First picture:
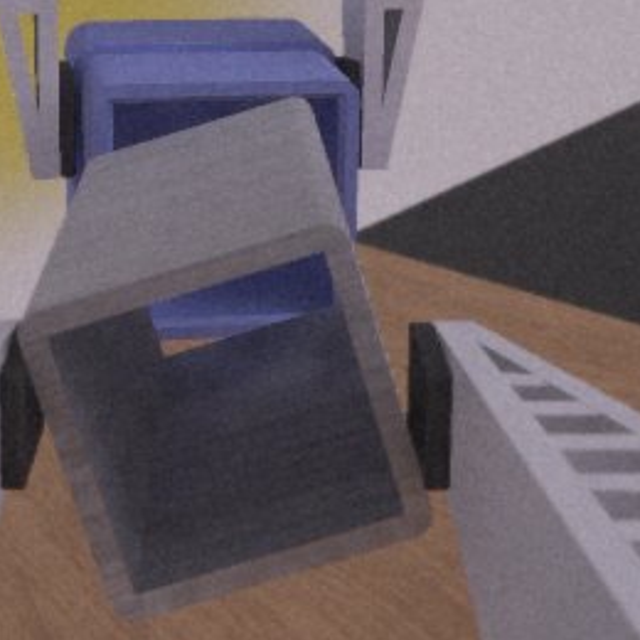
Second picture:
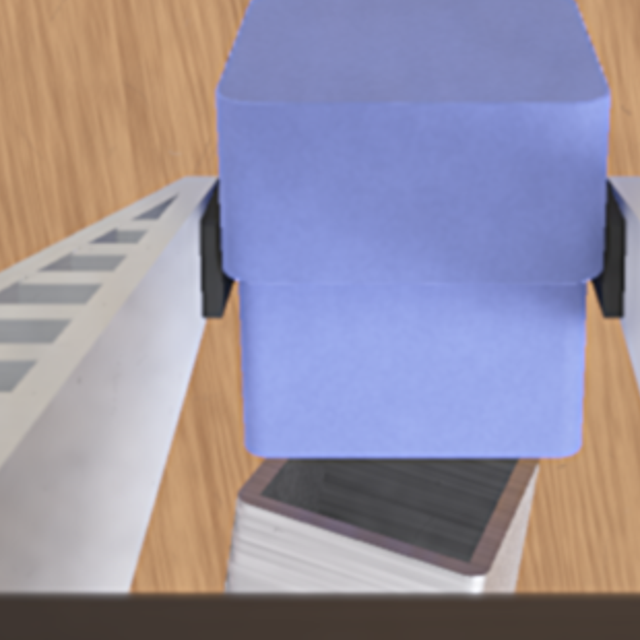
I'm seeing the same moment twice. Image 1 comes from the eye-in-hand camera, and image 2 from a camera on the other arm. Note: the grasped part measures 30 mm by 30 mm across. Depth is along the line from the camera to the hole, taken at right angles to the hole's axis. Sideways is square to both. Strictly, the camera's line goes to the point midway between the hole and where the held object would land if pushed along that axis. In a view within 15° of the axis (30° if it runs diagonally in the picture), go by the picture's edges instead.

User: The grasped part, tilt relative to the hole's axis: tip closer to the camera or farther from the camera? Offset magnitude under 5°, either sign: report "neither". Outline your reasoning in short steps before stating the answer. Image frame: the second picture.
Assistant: Tip at (396, 474)
10 mm back along its center line: (384, 546)
If it were straight, that would be at (396, 544)
The difference has a component of 3.0 px closer to the camera
At about 5.3 px/mm, that's 3.0 / 5.3 = 0.6 mm
Its rear end leans asin(0.6 / 10) = 3° that way, so its tip points farther from the camera
=> neither
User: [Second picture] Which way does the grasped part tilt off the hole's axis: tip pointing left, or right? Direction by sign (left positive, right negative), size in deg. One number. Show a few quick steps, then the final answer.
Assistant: Tip at (396, 474)
10 mm back along its center line: (384, 546)
If it were straight, that would be at (396, 544)
The difference has a component of 12.3 px left
At about 8.18 px/mm, that's 12.3 / 8.18 = 1.5 mm
Its rear end leans asin(1.5 / 10) = 9° that way, so its tip points right
=> -9
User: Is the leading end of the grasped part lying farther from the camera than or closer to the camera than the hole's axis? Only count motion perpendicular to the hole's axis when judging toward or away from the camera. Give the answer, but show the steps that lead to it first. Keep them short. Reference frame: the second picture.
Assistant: The second picture: tip at (396, 474), hole at (412, 366)
The first picture: tip at (228, 237), hole at (227, 212)
Let g be the gap along the axis, d the offset away from the second picture's camera, and s the offset to the right in the second picture
s ≈ -2.0 mm
In the second picture it looks 12.5 mm out along the axis: 0.86 g - 0.51 d = 12.5
In the first picture it looks 2.9 mm out along the axis: 0.32 g + 0.84 d + 0.44 s = 2.9
Solving: g = 14.0 mm, d = -0.8 mm
=> Closer
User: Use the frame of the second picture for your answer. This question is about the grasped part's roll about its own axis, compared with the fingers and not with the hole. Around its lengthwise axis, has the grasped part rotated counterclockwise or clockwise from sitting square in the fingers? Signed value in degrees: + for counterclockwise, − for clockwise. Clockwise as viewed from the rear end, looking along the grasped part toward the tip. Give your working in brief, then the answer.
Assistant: Across its tip, its midline runs from (282, 438) to (516, 511)
Square in the fingers, that would run from (272, 457) to (519, 490)
So it's rolled about 18° counterclockwise
=> 18
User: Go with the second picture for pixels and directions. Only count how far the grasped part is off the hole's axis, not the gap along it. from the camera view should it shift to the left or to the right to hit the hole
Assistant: to the right
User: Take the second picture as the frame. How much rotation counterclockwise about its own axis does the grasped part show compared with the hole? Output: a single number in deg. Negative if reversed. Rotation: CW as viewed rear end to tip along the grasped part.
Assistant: 18
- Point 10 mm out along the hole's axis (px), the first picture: (238, 233)
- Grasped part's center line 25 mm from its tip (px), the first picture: (228, 290)
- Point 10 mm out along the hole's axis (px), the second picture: (412, 440)
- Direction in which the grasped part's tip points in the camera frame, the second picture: [0.15, -0.96, -0.24]
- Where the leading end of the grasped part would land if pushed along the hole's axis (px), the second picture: (396, 370)
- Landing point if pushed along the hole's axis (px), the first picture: (213, 206)
